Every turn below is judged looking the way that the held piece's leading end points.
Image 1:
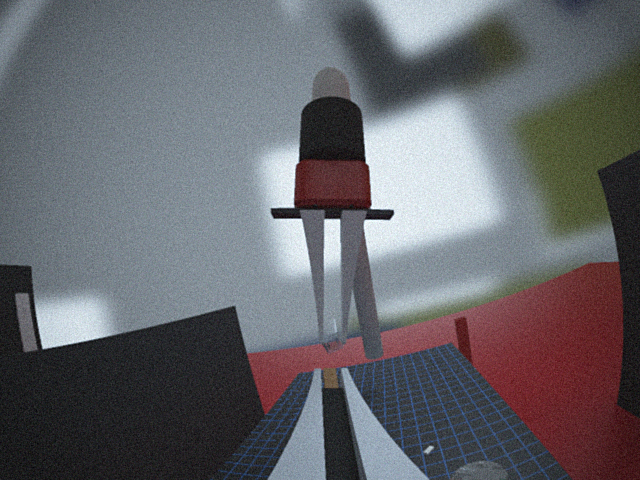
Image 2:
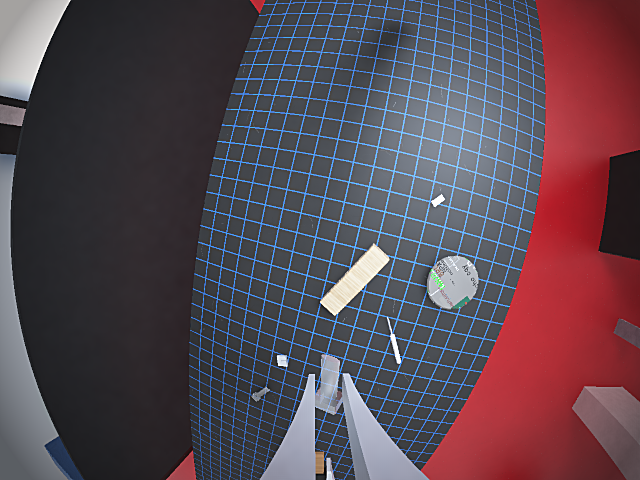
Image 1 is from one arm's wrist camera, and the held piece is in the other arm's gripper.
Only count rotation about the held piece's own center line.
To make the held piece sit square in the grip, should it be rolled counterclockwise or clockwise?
Counterclockwise
